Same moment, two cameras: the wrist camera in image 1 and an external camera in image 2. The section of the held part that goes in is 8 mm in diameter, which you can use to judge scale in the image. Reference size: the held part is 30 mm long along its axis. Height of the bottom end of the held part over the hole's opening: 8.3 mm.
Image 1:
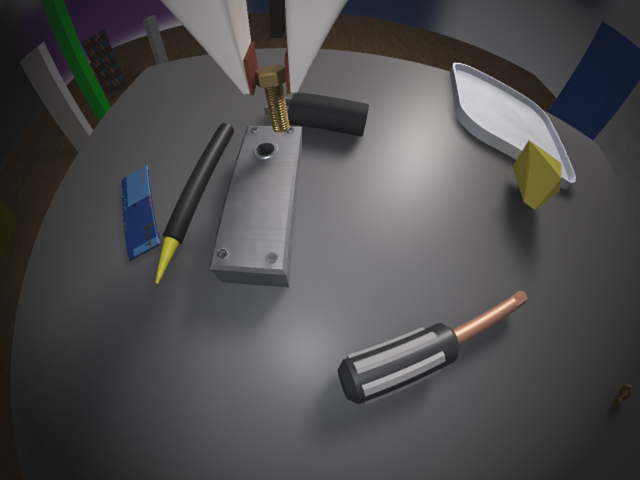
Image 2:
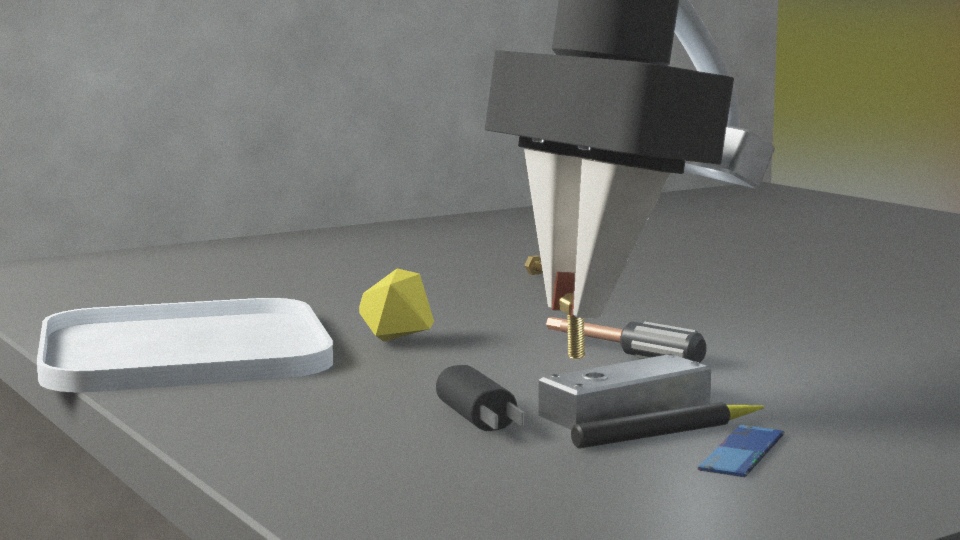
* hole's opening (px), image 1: x=265, y=148
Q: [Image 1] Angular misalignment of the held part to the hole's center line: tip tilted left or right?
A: right
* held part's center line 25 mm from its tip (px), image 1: x=272, y=79
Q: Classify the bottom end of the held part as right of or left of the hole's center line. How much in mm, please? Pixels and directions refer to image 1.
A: right, 8.4 mm
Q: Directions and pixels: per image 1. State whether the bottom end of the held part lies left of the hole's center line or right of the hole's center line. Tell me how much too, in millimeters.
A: right, 8.4 mm
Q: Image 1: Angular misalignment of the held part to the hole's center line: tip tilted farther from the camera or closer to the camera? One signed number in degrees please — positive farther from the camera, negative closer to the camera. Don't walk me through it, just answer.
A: -9
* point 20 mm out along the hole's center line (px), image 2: x=595, y=333
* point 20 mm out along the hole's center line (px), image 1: x=260, y=115
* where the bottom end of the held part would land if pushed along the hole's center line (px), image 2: x=576, y=373
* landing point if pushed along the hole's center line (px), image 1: x=282, y=141
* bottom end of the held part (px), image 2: x=576, y=356
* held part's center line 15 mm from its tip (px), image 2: x=575, y=326
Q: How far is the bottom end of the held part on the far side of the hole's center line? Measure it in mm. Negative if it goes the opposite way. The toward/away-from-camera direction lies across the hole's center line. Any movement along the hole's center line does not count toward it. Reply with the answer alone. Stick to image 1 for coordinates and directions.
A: 3.4
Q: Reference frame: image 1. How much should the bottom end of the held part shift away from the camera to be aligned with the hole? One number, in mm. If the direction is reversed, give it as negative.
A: -3.4
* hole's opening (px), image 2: x=594, y=375
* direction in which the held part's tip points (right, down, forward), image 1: [0.06, 0.55, 0.83]
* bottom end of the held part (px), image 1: x=281, y=128
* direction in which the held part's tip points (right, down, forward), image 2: [0.05, 0.93, 0.36]
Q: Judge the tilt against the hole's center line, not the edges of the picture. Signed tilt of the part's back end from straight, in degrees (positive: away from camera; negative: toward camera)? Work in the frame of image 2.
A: -10°
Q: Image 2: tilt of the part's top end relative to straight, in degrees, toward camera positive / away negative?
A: +10°
